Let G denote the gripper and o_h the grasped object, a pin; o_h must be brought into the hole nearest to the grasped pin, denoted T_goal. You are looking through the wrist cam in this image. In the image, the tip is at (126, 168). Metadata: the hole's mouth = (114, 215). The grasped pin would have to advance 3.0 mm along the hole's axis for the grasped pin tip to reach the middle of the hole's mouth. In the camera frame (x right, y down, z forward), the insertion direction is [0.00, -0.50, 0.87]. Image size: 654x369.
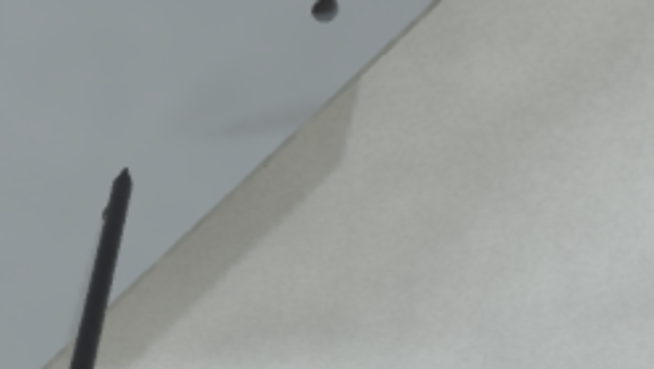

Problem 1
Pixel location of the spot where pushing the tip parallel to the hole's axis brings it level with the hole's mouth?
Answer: (123, 153)
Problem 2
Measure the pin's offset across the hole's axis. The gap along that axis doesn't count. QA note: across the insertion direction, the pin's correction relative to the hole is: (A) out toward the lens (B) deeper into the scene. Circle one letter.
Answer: B
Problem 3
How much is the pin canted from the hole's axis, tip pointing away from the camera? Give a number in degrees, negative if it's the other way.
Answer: -1.2
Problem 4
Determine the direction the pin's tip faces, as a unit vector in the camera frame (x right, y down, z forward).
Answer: [0.20, -0.54, 0.81]
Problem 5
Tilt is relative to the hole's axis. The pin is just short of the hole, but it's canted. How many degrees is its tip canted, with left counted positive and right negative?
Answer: -12.3°
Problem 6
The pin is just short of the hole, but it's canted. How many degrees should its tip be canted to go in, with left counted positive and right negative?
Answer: +12.3°
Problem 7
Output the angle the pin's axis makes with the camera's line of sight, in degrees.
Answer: 33.0
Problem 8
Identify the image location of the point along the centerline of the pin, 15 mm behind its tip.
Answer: (106, 259)
